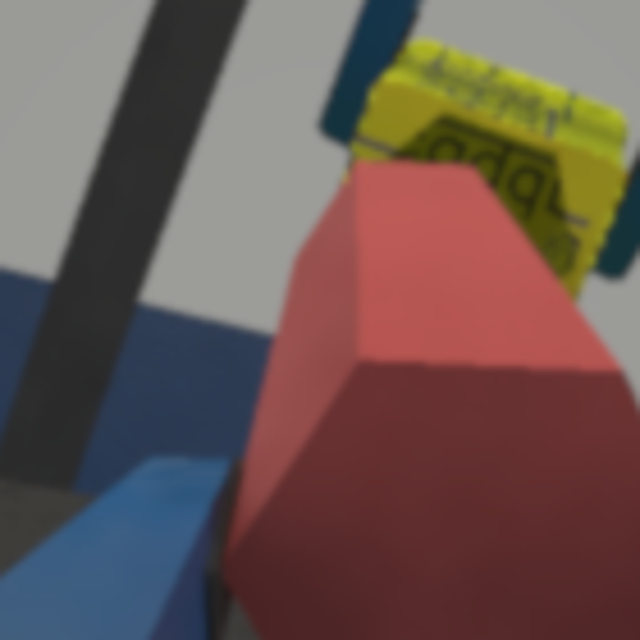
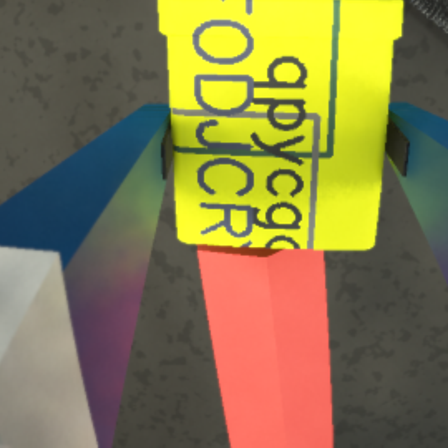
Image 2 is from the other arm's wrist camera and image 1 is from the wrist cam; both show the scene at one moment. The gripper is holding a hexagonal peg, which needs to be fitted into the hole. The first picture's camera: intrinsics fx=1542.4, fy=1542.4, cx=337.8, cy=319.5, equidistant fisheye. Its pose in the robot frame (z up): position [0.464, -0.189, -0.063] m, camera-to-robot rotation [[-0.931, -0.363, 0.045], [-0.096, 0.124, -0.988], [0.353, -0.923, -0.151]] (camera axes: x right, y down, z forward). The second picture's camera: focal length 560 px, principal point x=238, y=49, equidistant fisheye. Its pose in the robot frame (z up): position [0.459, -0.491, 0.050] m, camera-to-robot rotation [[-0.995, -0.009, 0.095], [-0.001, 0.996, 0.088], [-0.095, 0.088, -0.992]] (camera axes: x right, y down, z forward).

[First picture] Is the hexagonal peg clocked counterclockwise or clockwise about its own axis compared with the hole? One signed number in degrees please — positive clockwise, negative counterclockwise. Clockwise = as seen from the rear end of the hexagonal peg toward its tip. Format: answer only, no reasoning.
-17
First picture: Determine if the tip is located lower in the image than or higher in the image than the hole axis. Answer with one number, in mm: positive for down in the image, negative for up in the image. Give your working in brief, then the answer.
Tip at x=409, y=262, hole at x=465, y=226
Gap along the axis ≈ 10.5 mm
Pushed straight in, it lands at x=416, y=247
Its miss has a component of 22.9 px down in the image
Scale that way ≈ 5.93 px/mm
Offset = 22.9 / 5.93 = 3.9 mm
So: 3.9
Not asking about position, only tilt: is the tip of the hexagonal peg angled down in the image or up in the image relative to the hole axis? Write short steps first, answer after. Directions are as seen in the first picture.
Tip at x=409, y=262
50 mm back along its center line: x=423, y=326
If it were straight, that would be at x=364, y=352
The difference has a component of 27.3 px up in the image
At about 7.54 px/mm, that's 27.3 / 7.54 = 3.6 mm
Its rear end leans asin(3.6 / 50) = 4° that way, so its tip points down in the image
So: down
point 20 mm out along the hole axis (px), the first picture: x=454, y=254
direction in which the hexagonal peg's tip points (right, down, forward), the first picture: [0.01, -0.20, 0.98]
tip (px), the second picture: x=255, y=226
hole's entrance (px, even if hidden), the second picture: x=278, y=205
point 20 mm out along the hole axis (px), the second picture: x=276, y=270
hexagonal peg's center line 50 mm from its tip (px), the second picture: x=271, y=370
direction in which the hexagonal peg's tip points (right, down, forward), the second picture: [-0.11, -0.99, -0.12]
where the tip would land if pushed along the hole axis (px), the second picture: x=255, y=192
